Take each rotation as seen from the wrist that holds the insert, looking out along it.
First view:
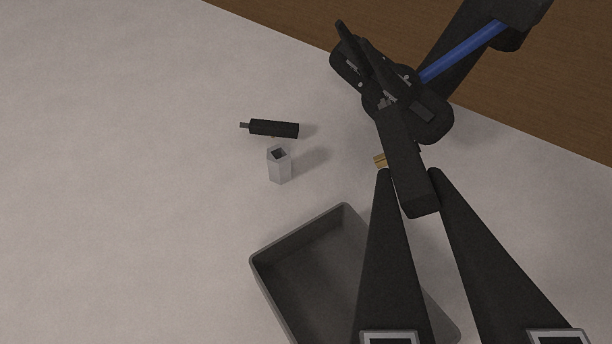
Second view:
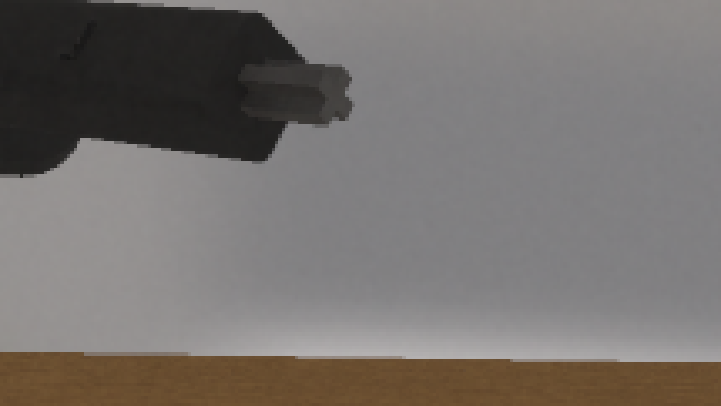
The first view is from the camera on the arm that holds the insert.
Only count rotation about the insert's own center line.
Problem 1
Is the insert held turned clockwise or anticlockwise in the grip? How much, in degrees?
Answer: anticlockwise, 30 degrees

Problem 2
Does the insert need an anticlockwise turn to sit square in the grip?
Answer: no
